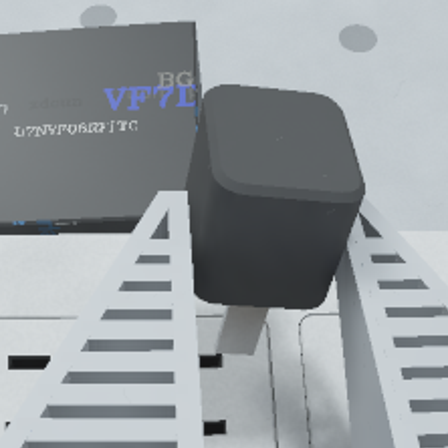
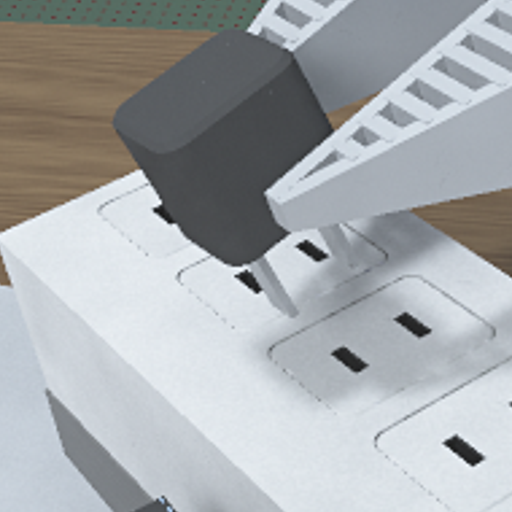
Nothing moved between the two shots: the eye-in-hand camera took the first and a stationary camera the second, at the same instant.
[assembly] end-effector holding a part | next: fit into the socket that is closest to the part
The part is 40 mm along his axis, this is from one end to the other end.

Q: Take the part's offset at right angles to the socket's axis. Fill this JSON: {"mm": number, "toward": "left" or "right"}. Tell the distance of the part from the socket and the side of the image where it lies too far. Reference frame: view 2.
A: {"mm": 8.4, "toward": "left"}
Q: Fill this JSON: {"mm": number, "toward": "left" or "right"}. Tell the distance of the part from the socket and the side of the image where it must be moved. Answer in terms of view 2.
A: {"mm": 8.4, "toward": "right"}
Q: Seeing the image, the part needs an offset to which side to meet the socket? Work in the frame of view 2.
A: The right
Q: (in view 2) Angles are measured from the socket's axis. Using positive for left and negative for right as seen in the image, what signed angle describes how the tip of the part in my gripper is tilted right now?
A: -16°
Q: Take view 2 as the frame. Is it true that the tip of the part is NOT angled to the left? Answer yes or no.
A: yes
